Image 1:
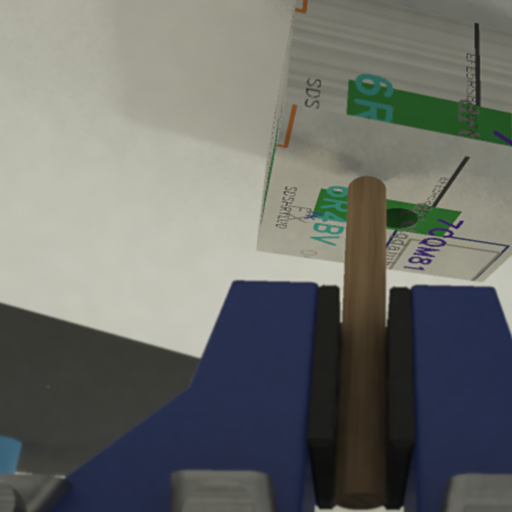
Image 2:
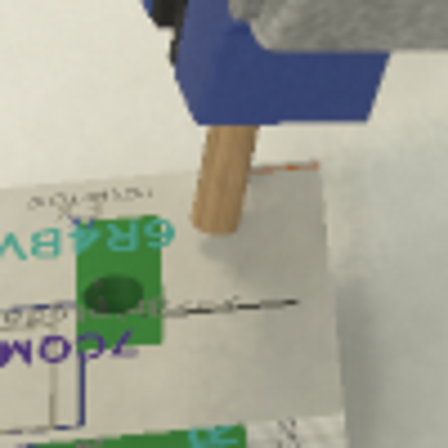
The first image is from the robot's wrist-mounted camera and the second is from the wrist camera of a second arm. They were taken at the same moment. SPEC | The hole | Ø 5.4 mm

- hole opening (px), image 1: [397, 218]
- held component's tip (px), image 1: [367, 190]
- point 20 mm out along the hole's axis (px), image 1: [393, 367]
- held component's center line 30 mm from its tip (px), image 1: [361, 436]
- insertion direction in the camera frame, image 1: [0.03, -0.93, 0.36]
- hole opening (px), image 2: [113, 294]
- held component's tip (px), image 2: [214, 221]
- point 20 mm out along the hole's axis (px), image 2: [85, 112]
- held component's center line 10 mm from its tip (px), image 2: [233, 130]
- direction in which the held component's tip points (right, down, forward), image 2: [-0.22, 0.77, 0.59]
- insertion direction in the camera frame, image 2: [0.03, 0.75, 0.66]
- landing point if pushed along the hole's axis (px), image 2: [217, 240]
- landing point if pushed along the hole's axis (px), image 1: [367, 173]

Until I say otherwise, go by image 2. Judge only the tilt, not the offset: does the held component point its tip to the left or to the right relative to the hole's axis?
left

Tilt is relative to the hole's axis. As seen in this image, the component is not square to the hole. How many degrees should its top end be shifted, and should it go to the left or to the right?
15 degrees, to the left

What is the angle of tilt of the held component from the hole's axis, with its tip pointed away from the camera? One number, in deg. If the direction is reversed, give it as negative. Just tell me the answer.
-1

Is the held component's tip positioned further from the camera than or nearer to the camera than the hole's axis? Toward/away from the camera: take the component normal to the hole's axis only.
further

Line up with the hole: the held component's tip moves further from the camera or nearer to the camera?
nearer

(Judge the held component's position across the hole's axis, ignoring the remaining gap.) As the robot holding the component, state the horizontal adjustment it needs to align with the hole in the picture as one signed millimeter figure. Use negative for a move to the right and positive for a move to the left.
+9.7 mm

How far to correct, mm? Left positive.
9.7 mm

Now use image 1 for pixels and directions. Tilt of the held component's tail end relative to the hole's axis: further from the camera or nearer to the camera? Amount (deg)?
nearer, 15 degrees

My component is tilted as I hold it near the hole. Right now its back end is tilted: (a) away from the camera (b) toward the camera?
b

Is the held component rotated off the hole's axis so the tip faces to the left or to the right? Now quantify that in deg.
left, 2 degrees

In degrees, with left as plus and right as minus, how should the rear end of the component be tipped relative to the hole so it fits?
+2°
